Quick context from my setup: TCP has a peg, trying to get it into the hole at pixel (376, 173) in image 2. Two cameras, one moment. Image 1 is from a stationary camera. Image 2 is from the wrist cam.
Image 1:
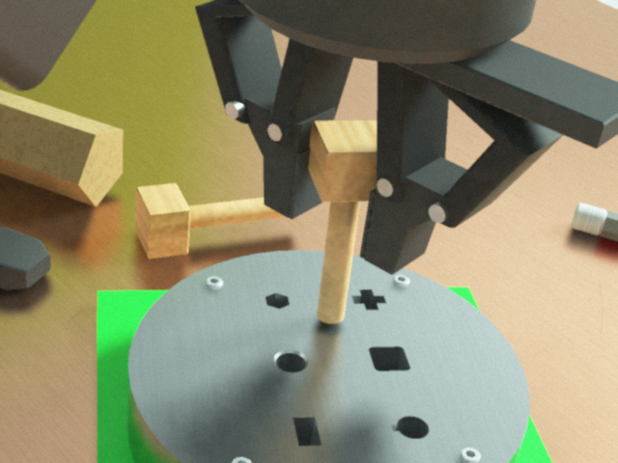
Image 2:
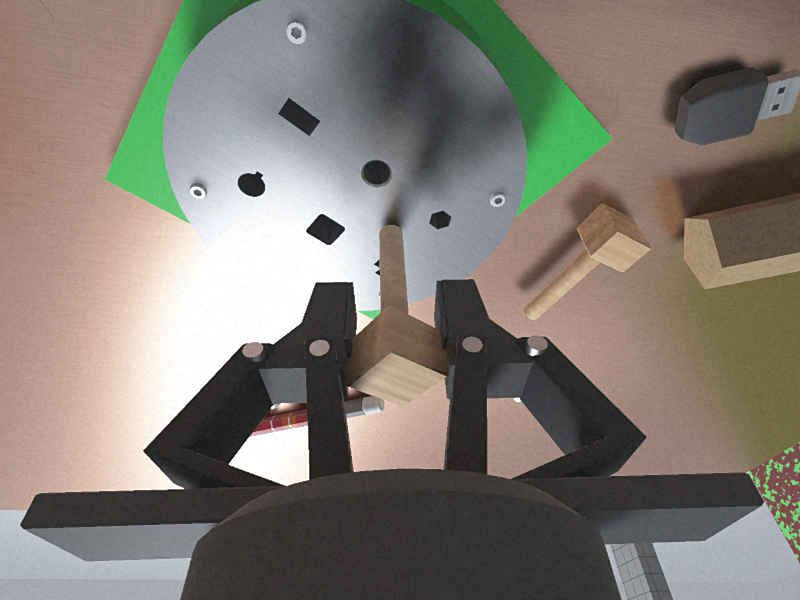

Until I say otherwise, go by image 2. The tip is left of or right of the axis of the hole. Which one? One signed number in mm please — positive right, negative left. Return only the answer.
4
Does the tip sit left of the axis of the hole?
no
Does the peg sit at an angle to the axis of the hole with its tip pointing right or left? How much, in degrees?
left, 1°
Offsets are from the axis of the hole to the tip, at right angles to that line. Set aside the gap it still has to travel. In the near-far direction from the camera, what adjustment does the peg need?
Move it nearer the camera.
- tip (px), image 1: (330, 315)
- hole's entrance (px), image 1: (291, 361)
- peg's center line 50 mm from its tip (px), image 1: (351, 158)
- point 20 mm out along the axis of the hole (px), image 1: (298, 301)
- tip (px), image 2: (390, 234)
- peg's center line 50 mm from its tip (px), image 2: (396, 359)
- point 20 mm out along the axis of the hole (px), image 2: (375, 214)
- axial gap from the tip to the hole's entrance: 2 mm
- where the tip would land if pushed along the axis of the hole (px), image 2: (390, 230)
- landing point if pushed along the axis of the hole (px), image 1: (329, 321)
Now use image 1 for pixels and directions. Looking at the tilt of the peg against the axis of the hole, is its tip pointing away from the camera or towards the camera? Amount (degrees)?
towards, 1°
